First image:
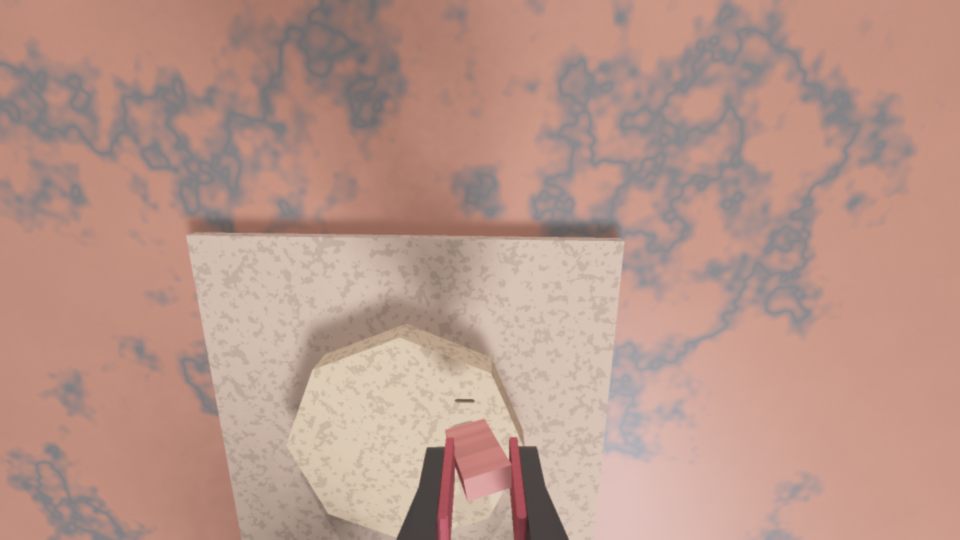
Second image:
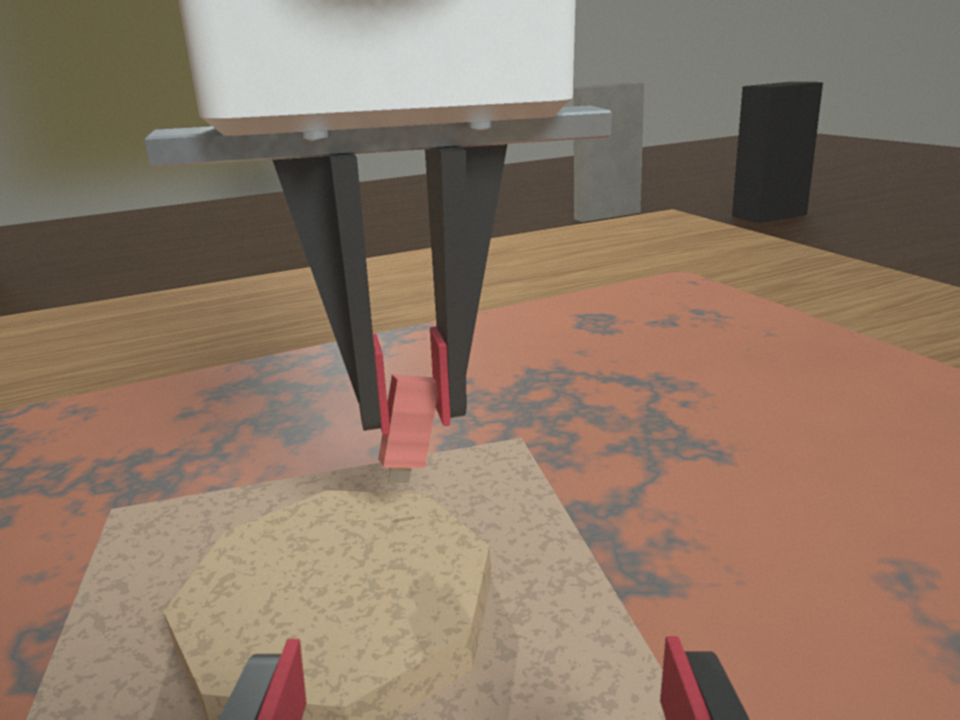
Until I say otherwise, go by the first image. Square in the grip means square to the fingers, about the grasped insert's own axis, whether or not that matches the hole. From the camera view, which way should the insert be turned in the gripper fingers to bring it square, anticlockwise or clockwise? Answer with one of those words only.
clockwise
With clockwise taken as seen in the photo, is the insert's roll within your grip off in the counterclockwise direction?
Yes
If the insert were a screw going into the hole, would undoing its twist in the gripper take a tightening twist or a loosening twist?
It would take a tightening twist of 9.0 degrees.
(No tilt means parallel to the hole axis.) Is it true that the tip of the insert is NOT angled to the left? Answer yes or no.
no
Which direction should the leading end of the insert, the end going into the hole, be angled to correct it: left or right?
right
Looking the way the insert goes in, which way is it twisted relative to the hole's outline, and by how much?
Counterclockwise, 8.9°
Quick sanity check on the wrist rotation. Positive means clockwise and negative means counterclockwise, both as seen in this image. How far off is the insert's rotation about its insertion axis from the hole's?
-8.9°
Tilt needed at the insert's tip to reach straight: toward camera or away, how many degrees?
Toward, 10.5°
